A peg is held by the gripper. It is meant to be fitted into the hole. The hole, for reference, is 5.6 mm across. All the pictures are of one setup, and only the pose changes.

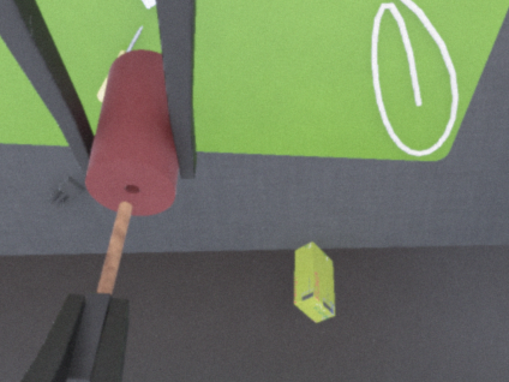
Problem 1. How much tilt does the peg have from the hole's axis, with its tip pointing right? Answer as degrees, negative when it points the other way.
3
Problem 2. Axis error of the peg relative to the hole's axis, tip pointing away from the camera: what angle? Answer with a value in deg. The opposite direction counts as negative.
8
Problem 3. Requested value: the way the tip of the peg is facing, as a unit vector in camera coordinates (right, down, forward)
[0.10, -0.84, 0.53]

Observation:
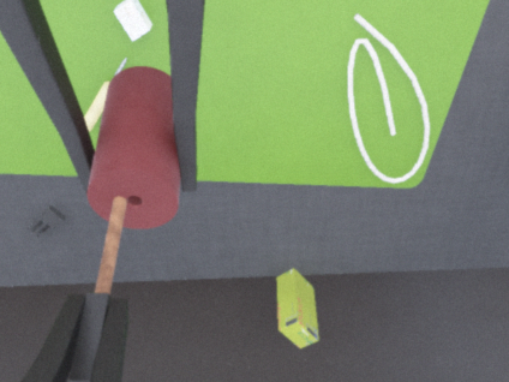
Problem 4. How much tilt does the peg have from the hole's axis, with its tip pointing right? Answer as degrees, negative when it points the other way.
2
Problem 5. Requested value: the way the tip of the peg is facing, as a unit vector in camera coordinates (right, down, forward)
[0.07, -0.88, 0.48]

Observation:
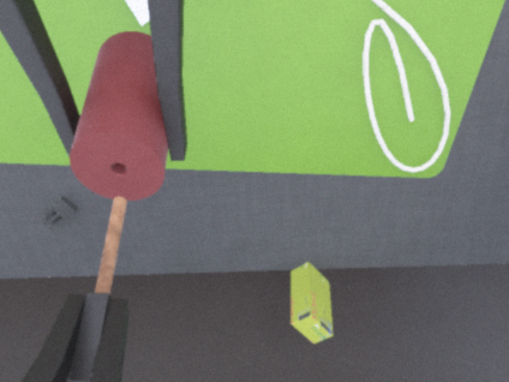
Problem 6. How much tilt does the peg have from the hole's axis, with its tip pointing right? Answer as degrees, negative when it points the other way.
0
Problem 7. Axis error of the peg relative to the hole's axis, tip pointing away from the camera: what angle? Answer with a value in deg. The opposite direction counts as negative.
0
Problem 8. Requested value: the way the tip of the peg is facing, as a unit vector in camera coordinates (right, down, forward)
[0.07, -0.88, 0.48]

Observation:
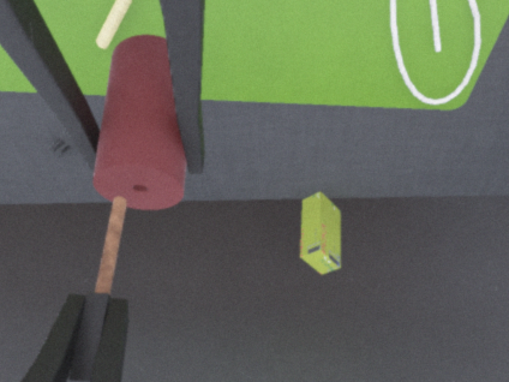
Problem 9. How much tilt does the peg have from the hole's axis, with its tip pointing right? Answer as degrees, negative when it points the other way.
2
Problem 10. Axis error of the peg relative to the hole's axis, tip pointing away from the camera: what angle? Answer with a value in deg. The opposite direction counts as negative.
13
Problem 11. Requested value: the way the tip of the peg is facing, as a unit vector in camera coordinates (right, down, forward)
[0.07, -0.88, 0.48]

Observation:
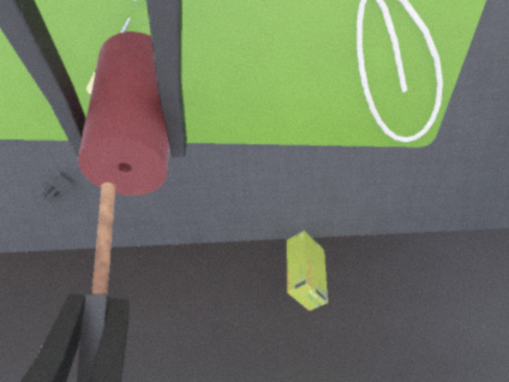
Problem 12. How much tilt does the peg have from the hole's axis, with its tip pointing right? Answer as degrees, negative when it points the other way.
-3
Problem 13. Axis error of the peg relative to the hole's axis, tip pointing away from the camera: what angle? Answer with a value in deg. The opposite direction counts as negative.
-6
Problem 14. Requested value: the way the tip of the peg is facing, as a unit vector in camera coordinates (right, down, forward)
[0.02, -0.95, 0.30]

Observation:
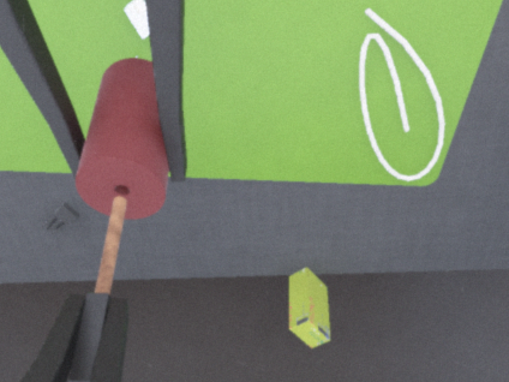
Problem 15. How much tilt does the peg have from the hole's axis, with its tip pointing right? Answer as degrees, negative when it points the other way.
0
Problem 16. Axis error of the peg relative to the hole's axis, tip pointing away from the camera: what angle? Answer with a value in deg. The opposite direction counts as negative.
0
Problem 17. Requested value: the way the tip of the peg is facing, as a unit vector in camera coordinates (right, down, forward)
[0.07, -0.88, 0.48]

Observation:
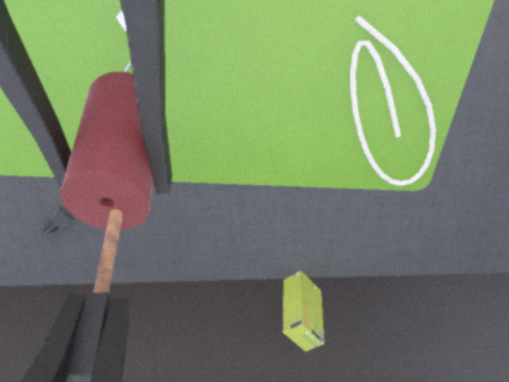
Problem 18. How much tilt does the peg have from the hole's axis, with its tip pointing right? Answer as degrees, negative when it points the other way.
0
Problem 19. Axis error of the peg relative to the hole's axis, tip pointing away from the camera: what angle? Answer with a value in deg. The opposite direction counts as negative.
10
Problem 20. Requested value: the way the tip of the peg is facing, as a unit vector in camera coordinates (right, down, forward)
[0.02, -0.79, 0.61]

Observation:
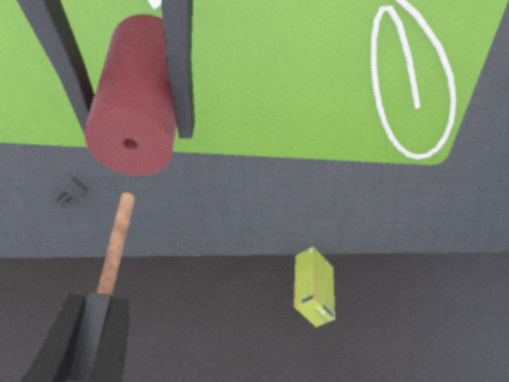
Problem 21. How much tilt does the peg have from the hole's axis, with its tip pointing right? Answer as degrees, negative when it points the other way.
1
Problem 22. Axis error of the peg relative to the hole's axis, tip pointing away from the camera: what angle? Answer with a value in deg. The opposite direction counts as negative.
-2
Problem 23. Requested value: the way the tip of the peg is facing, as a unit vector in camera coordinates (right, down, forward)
[0.13, -0.90, 0.42]
